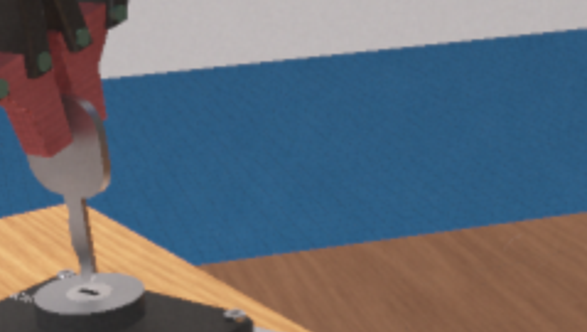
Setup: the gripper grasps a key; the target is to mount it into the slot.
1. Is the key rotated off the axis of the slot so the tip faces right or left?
Right
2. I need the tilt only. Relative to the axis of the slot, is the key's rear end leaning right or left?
Left
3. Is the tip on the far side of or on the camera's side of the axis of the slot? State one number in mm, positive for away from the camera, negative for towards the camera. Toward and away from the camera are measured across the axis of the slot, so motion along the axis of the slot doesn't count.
0.0
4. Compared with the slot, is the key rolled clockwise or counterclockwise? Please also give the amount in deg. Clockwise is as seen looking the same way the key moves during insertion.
Unclear from this view: somewhere between 7.0° clockwise and 40.0° counterclockwise. A closer look or another angle would help.
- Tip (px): (87, 281)
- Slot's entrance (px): (89, 292)
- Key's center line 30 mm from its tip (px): (70, 178)
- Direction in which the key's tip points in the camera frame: [0.10, 0.93, 0.36]
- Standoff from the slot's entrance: 3.1 mm
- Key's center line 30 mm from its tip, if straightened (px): (76, 175)
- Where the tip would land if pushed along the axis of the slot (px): (89, 292)
